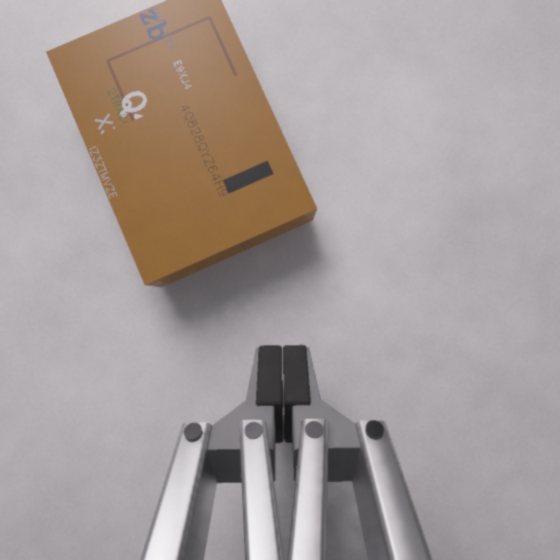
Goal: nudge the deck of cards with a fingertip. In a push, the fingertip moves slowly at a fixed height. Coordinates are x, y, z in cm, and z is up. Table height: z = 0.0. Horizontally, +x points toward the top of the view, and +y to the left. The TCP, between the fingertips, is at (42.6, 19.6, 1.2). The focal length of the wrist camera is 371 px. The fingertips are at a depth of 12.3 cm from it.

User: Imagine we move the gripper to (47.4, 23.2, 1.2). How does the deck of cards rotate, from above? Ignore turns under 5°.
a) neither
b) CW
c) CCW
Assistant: b
